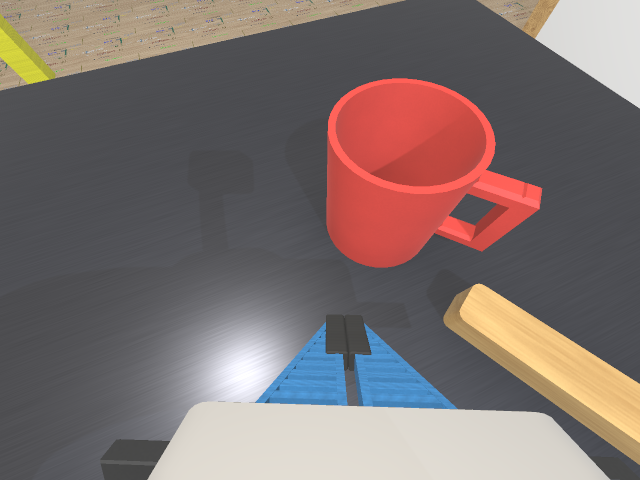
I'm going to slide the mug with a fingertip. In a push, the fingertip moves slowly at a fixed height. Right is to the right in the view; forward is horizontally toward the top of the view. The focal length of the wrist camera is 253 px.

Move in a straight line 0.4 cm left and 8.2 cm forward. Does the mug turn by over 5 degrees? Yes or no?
Yes
